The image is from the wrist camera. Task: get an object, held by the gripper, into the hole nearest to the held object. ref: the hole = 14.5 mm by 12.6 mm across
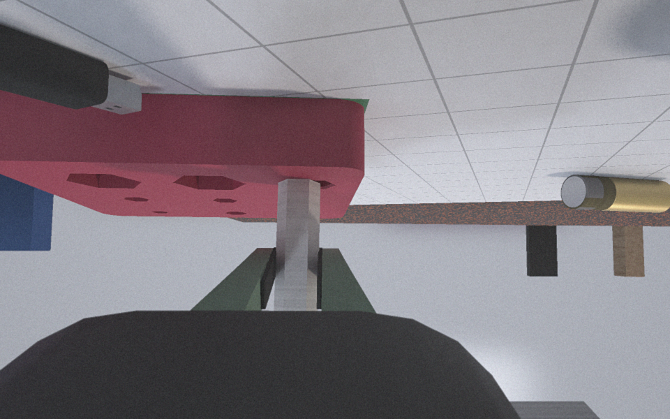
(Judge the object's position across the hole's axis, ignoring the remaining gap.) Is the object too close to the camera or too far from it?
Too close
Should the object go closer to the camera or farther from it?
Farther
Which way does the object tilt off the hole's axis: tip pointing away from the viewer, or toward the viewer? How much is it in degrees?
0°
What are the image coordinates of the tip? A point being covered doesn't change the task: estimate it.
[299, 183]
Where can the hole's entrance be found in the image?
[312, 184]
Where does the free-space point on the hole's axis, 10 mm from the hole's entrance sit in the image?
[312, 213]
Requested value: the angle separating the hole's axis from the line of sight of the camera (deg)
77°
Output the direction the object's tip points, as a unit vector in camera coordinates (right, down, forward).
[0.01, -0.99, 0.17]
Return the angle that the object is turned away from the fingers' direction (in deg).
70°
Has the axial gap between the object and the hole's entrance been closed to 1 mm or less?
Yes
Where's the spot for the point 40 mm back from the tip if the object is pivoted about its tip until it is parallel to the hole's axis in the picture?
[297, 303]
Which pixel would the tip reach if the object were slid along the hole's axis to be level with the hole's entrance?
[299, 182]
